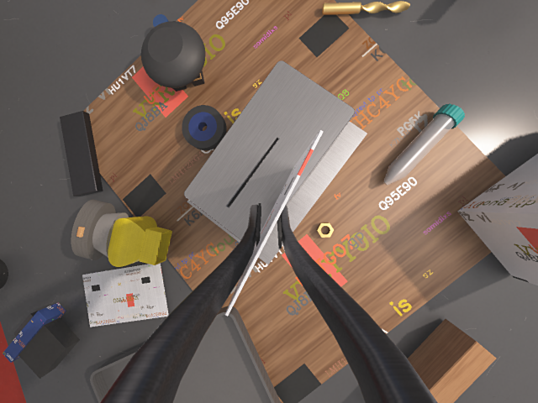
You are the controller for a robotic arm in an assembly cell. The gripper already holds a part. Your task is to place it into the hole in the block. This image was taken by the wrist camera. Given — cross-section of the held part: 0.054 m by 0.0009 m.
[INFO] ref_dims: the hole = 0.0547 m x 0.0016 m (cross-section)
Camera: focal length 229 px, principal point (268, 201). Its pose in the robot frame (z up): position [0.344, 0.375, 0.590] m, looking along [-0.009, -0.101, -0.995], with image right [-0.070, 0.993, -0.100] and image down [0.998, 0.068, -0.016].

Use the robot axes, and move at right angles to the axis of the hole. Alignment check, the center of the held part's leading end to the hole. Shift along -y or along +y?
-y

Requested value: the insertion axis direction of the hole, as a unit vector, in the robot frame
[0.00, 0.00, -1.00]

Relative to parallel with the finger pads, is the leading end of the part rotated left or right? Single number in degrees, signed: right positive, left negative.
1.8

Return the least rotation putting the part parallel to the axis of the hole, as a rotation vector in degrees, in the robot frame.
[4, -3, 0]

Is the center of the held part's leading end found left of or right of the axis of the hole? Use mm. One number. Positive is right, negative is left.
14

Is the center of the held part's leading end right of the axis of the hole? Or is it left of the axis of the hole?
Right

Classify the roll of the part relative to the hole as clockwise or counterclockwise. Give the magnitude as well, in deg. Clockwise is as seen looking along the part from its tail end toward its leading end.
Counterclockwise, 9.3°

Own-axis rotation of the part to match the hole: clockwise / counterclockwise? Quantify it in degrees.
Clockwise, 9.3°

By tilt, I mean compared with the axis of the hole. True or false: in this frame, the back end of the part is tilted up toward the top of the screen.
False

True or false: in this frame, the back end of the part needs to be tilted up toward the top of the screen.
True

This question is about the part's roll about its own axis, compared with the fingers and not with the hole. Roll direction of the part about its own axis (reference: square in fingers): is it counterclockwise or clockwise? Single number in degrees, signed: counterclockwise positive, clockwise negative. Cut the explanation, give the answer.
-27.1

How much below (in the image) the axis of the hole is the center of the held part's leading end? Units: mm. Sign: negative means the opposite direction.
21

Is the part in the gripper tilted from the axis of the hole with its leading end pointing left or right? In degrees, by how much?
Left, 3.9°

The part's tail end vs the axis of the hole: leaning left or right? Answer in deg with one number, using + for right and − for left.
3.9

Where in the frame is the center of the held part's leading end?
(274, 205)

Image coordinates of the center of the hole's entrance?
(252, 172)

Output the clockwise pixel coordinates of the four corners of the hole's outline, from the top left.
(276, 138), (278, 139), (229, 206), (227, 204)

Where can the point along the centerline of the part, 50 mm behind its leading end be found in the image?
(274, 212)

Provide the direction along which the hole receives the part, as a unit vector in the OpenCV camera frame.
[0.10, 0.02, 0.99]

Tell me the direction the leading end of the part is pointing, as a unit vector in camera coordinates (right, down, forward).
[0.03, -0.04, 1.00]

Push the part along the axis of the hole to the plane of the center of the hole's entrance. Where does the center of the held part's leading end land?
(274, 205)

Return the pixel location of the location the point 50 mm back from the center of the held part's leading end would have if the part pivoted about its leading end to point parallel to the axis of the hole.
(265, 206)

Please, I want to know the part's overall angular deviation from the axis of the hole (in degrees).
5.1°
